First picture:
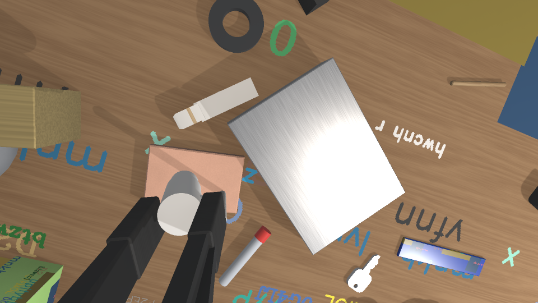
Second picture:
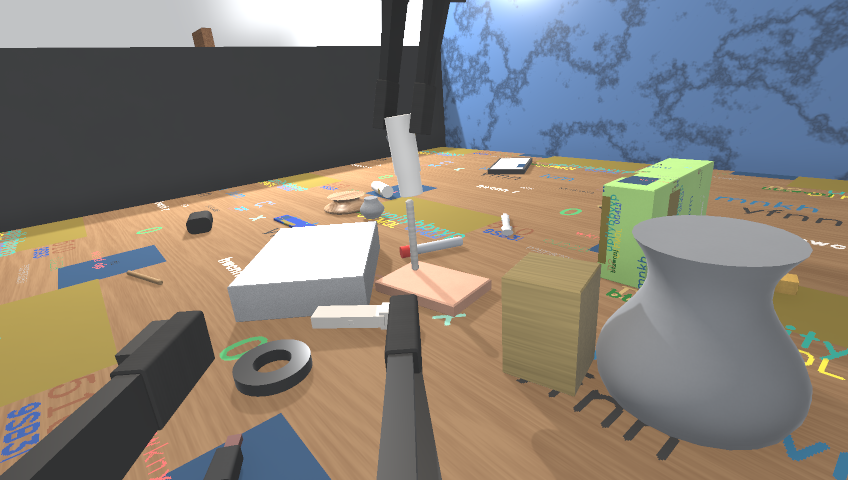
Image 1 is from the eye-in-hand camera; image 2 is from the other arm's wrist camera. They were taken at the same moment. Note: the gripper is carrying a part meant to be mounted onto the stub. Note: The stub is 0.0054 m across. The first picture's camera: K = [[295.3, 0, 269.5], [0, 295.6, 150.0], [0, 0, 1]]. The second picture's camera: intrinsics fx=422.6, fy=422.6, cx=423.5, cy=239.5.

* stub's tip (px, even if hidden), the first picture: (222, 220)
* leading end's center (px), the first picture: (184, 183)
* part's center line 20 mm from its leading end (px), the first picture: (183, 194)
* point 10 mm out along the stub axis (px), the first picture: (222, 226)
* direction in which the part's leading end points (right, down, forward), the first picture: [-0.25, -0.13, 0.96]
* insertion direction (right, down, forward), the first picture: [-0.16, -0.14, 0.98]
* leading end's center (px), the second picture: (411, 194)
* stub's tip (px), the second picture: (409, 199)
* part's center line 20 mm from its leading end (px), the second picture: (406, 162)
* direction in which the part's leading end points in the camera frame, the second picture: [0.16, 0.94, 0.30]
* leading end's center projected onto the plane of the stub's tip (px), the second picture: (413, 212)
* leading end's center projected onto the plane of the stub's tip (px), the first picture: (186, 178)
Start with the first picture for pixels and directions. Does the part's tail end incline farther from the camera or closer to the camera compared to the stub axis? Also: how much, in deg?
2° closer
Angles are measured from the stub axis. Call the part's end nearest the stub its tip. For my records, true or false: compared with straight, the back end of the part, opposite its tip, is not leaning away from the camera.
True
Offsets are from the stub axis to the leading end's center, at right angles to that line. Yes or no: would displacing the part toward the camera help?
No
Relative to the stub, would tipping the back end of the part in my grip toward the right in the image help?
No
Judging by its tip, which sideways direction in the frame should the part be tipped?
Right
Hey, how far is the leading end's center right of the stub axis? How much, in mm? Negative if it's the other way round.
-23.6
